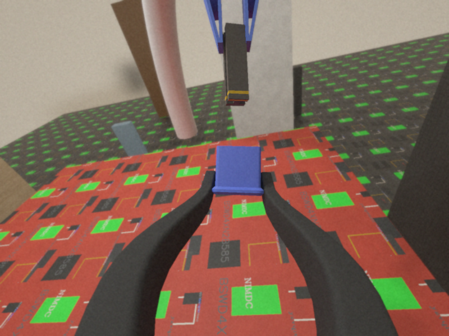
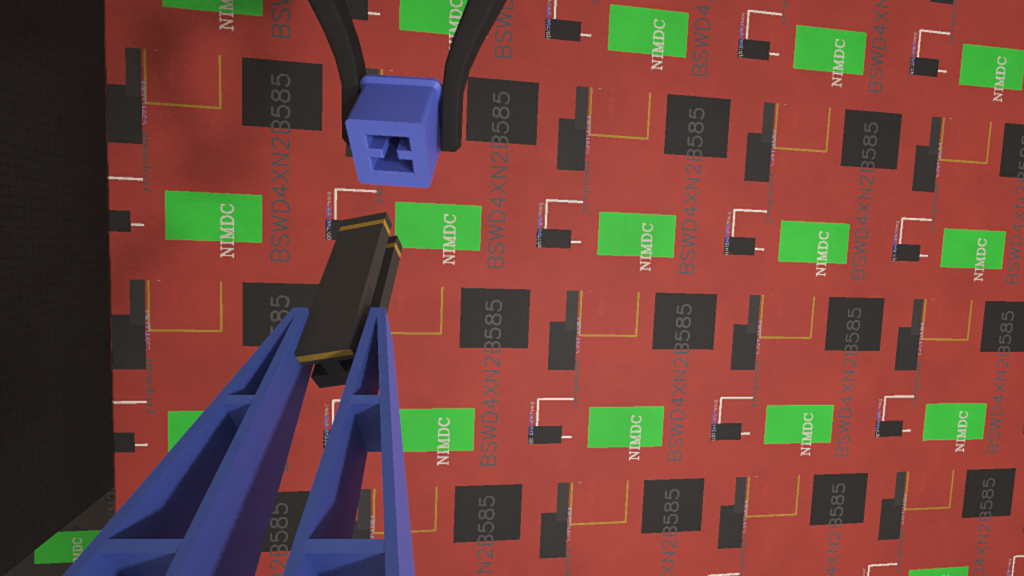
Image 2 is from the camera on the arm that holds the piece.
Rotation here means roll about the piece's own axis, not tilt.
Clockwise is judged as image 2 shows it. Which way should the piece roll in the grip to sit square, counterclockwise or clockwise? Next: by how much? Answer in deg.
12° clockwise
